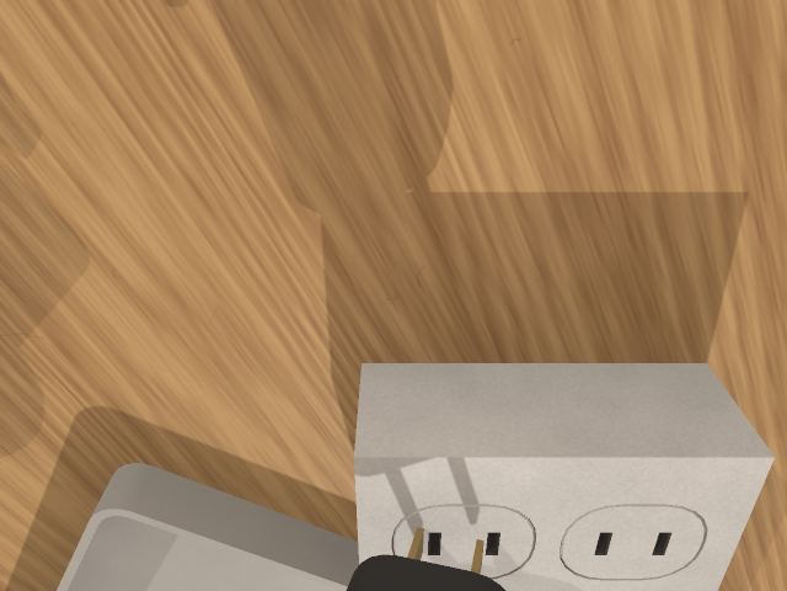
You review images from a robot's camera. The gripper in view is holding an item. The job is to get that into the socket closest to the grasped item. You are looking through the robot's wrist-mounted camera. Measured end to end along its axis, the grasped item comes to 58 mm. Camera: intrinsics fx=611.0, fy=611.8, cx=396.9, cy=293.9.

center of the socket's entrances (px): (463, 544)
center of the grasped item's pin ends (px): (449, 544)
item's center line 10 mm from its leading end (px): (440, 580)
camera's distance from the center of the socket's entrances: 14.4 cm
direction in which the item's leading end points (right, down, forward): [0.25, -0.33, 0.91]
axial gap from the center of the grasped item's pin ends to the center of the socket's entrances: 2.3 mm
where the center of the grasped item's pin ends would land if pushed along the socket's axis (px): (448, 535)
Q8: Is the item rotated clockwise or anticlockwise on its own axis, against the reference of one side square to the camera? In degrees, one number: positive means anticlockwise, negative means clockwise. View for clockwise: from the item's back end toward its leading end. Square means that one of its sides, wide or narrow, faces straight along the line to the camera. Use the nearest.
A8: 8
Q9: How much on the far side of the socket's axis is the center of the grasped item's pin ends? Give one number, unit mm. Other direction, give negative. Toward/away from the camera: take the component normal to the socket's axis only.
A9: -3.3
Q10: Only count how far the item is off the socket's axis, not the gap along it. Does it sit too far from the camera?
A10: No.
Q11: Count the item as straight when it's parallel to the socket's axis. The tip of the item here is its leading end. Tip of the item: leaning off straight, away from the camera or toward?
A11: Away
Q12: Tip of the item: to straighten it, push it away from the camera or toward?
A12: Toward
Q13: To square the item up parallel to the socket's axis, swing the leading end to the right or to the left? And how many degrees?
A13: left, 13°
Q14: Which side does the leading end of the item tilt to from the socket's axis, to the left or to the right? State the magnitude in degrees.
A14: right, 13°
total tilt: 18°
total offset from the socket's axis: 4.5 mm
